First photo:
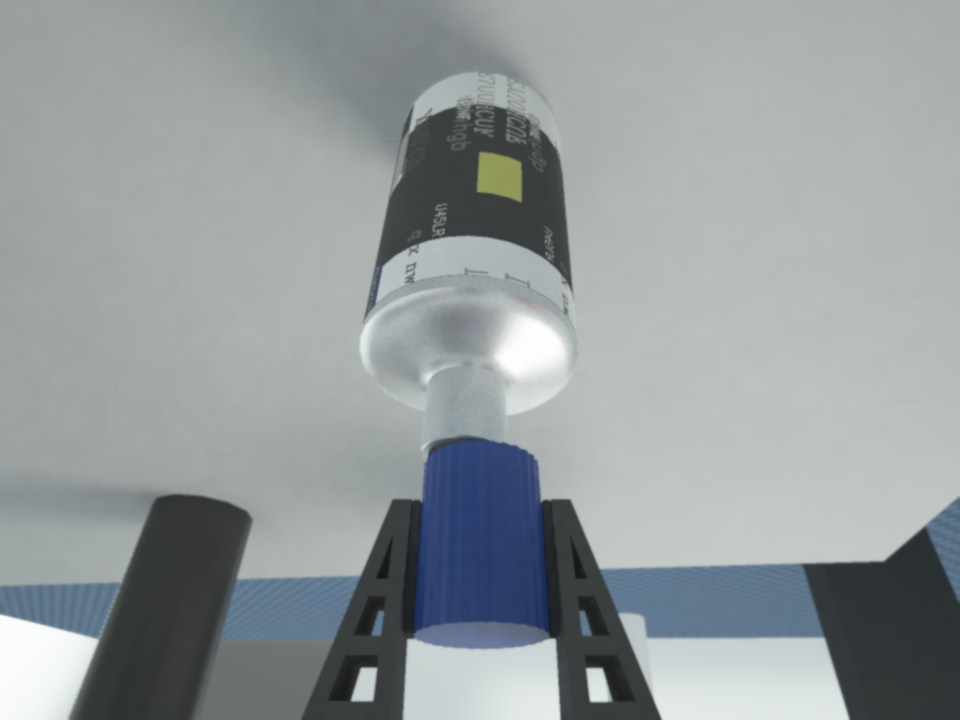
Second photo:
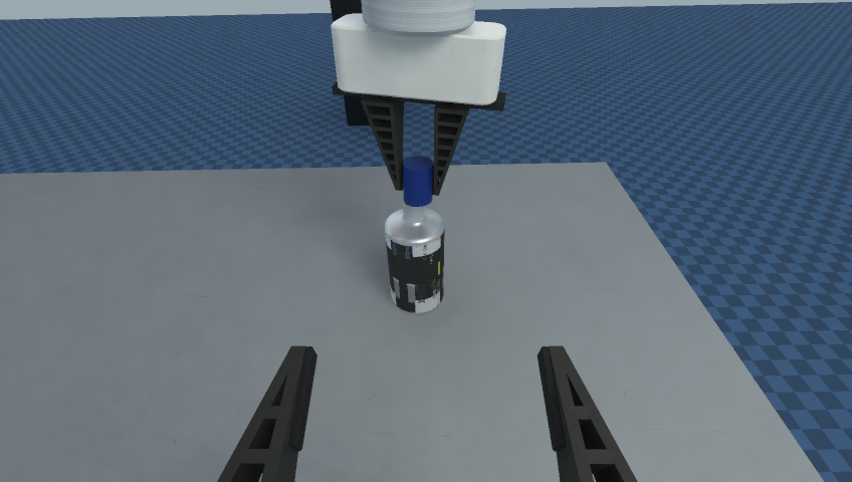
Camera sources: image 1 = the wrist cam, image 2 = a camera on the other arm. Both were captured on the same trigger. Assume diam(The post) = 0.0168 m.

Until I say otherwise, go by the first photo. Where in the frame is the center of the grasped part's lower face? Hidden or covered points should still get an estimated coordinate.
[481, 467]
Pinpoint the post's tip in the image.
[463, 456]
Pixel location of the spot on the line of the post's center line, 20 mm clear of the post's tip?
[457, 561]
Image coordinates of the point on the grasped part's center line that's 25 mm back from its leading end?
[481, 605]
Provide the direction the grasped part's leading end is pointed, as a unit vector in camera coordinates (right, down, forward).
[0.00, -0.80, 0.60]
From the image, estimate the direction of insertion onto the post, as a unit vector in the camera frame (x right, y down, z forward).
[0.03, -0.81, 0.59]
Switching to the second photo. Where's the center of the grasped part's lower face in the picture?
[417, 198]
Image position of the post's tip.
[413, 200]
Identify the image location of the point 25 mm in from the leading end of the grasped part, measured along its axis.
[418, 169]
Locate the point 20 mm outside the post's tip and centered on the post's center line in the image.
[412, 177]
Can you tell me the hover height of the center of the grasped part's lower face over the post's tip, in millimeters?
2 mm
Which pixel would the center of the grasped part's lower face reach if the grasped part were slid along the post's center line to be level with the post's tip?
[418, 200]
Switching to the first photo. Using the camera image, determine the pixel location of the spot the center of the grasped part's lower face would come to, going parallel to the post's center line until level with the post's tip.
[481, 458]
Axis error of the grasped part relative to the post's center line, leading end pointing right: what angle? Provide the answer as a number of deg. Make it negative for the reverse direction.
-2
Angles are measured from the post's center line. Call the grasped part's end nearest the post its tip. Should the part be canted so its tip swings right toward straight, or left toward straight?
Right
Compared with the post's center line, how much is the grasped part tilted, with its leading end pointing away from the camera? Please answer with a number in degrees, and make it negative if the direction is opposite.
1
